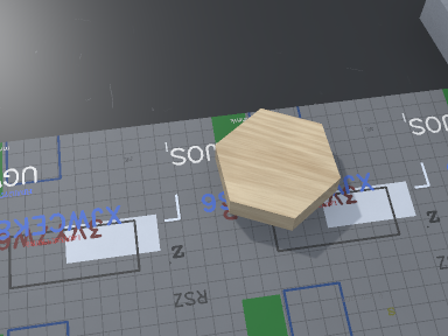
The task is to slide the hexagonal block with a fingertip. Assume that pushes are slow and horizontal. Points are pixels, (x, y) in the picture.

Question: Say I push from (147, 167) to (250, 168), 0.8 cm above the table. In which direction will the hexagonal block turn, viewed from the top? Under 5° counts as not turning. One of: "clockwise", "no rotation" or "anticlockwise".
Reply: no rotation
